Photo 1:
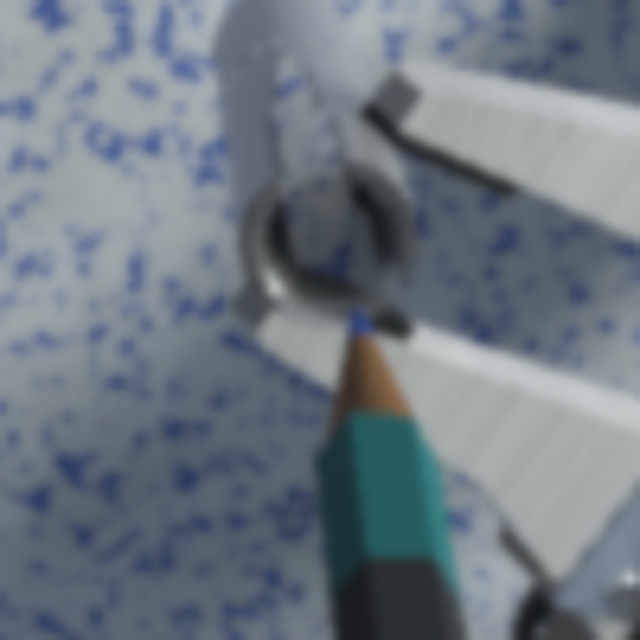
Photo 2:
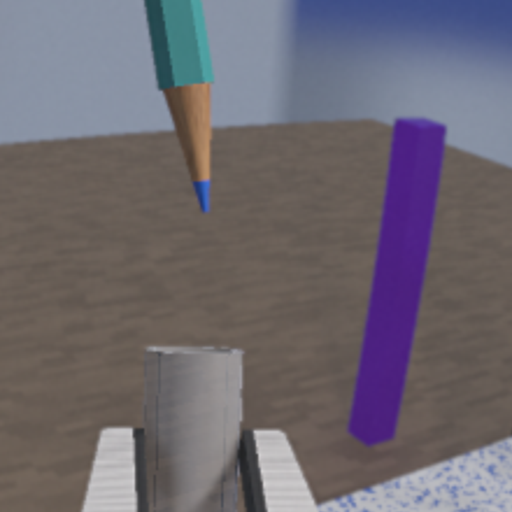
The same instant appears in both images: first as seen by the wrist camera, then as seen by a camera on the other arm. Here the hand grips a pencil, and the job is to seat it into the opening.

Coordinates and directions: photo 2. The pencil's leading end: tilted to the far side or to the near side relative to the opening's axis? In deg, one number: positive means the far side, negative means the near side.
8
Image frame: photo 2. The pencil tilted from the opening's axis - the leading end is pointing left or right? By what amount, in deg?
9 deg right
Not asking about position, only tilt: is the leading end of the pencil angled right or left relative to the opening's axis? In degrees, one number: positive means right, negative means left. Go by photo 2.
9
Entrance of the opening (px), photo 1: (329, 243)
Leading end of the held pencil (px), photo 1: (356, 314)
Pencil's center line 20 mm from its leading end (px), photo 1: (376, 462)
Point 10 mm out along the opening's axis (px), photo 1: (338, 282)
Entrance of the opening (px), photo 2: (193, 349)
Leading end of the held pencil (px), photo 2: (205, 212)
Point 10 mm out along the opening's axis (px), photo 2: (195, 285)
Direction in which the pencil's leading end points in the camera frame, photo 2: [0.15, 0.97, 0.18]
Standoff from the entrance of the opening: 21.4 mm
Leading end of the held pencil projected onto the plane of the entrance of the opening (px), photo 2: (202, 349)
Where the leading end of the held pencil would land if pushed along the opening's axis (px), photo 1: (335, 229)
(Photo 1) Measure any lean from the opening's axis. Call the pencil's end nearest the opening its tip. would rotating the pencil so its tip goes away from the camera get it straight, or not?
yes
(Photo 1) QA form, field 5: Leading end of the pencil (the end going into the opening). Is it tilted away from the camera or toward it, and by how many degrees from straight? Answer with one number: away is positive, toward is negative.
-11°
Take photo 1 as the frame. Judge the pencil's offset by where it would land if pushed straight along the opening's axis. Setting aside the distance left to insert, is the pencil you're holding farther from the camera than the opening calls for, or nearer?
Nearer
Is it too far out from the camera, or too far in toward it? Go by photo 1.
Too far in toward the camera, 1.1 mm.
